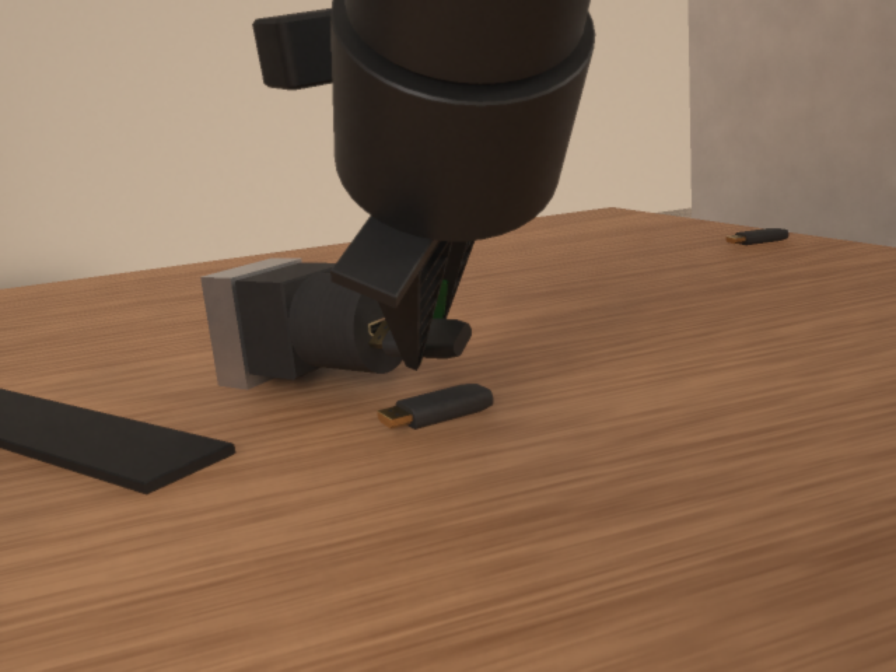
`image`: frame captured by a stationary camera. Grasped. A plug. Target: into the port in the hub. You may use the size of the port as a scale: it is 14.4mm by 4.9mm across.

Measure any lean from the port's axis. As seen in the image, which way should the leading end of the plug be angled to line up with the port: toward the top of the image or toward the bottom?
top
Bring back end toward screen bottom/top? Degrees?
Toward screen bottom, 1.6°
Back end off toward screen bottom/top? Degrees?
Toward screen top, 1.6°
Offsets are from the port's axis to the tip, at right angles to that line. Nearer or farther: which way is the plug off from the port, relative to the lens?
Nearer
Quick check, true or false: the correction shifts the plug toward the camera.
False
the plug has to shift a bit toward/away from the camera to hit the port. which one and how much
away, 2.0 mm
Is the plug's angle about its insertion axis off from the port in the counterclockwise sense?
Yes.
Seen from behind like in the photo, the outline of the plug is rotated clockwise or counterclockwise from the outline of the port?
counterclockwise
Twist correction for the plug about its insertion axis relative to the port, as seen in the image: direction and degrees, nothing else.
clockwise 31.1°
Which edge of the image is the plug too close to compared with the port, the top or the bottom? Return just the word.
bottom
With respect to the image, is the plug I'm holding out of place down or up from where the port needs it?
down
